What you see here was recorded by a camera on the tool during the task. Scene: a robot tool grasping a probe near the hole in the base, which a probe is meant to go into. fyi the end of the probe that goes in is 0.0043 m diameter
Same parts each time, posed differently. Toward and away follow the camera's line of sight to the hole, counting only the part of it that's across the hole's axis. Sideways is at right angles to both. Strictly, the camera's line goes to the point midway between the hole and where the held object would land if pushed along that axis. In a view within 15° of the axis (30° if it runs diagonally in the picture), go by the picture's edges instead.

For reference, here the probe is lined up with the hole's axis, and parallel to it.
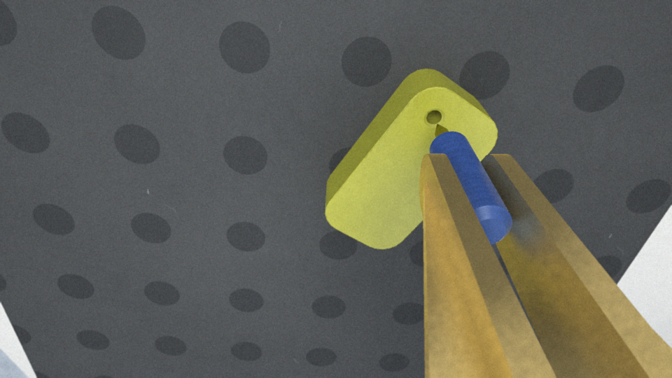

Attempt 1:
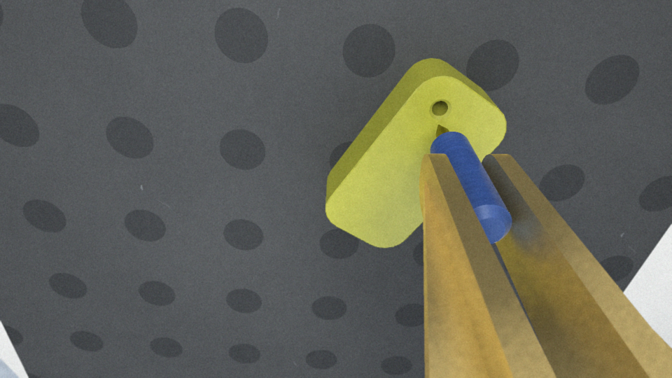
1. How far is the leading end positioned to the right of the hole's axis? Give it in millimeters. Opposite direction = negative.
-2.6
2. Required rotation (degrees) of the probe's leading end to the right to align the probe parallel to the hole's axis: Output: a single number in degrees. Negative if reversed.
0
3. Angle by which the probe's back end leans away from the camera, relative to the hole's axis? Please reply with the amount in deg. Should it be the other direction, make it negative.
0
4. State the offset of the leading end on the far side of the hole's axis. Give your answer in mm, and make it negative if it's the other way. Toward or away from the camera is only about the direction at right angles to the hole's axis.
4.6

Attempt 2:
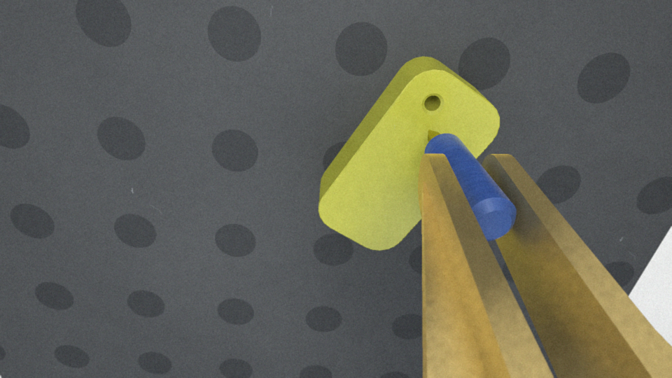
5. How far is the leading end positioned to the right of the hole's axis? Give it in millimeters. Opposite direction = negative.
-5.0
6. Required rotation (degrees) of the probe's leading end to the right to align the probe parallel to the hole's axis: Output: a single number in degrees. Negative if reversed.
3
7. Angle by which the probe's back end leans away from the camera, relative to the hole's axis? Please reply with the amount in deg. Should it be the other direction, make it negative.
2
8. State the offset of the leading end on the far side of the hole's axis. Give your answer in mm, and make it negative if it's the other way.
7.1

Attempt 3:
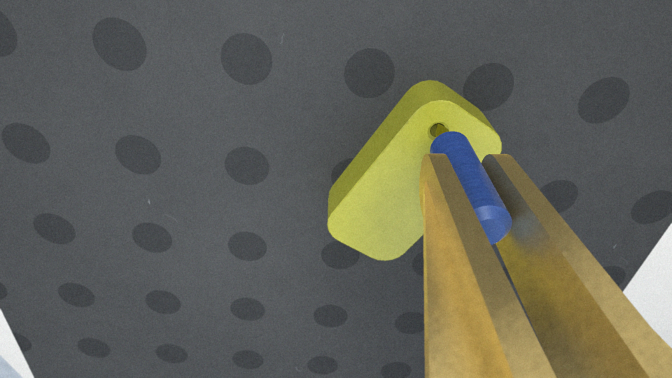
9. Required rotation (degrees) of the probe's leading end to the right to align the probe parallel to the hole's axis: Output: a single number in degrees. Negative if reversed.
0
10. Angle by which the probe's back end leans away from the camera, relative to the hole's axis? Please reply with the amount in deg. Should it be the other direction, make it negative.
0
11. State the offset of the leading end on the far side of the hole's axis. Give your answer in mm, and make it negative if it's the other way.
-3.0

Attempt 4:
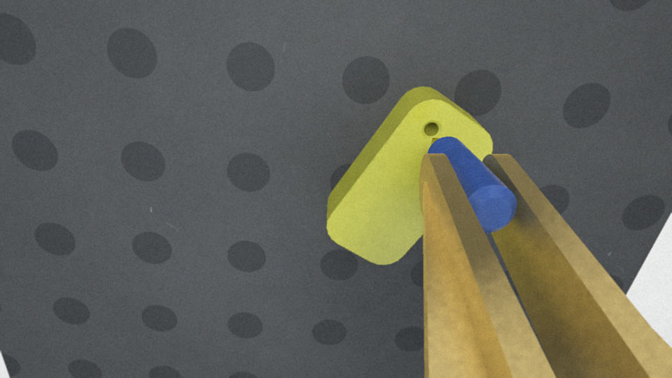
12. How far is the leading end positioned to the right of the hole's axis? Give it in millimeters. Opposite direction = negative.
-1.5
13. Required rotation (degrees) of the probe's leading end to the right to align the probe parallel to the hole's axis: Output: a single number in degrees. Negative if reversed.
1
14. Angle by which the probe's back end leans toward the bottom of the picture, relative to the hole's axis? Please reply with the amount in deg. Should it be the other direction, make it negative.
-3
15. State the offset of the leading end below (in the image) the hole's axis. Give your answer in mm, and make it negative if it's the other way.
0.0

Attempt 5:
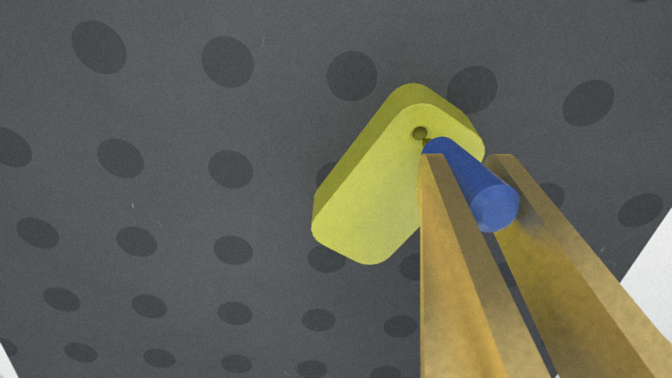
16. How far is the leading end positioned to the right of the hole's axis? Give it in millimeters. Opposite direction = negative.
0.4
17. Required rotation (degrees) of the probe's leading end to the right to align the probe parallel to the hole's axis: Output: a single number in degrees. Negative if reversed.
10
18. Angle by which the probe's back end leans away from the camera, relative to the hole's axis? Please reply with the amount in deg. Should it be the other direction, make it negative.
-7
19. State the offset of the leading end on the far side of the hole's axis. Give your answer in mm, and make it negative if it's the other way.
1.7

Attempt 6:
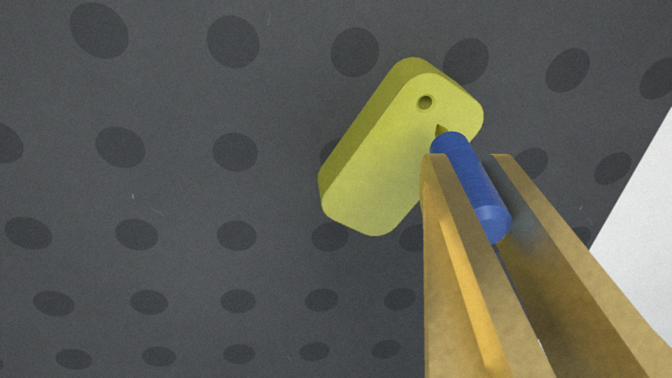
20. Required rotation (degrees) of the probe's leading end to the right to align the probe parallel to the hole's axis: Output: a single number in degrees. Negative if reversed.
-7
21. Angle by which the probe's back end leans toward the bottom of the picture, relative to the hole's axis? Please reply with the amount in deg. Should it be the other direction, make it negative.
0
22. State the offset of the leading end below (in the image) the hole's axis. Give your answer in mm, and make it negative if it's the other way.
2.0

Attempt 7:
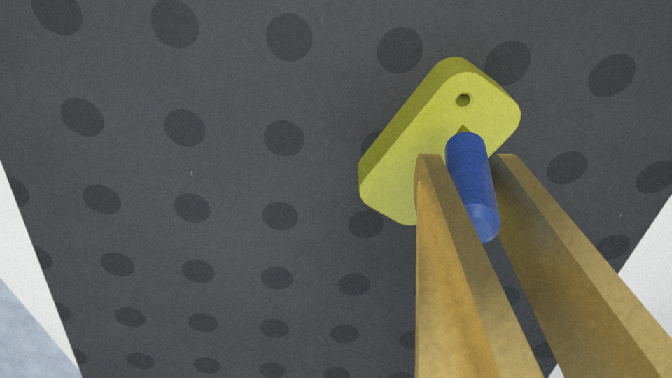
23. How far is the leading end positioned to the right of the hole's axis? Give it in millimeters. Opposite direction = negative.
-6.0
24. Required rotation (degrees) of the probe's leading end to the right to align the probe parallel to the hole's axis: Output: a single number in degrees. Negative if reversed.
-11
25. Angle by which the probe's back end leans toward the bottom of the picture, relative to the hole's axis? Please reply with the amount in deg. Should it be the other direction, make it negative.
0
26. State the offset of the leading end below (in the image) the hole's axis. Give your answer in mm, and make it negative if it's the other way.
-0.4
